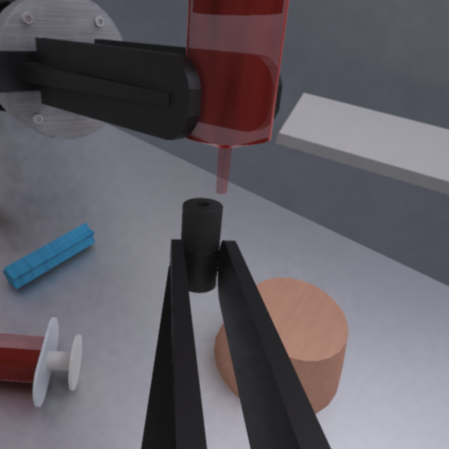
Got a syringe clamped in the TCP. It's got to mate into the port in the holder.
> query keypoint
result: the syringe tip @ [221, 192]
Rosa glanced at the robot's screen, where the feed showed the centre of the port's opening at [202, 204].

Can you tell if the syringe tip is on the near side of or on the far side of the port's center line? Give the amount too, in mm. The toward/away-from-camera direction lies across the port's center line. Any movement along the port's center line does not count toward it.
near side, 6.4 mm
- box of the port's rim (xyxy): [195, 201, 209, 206]
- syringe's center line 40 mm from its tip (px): [234, 36]
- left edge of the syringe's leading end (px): [215, 192]
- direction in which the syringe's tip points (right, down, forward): [-0.02, 0.90, 0.43]
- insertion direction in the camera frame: [-0.02, 0.90, 0.43]
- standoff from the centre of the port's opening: 6.3 mm
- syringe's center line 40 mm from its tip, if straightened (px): [234, 36]
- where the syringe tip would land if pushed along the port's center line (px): [219, 212]
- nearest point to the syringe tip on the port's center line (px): [204, 184]
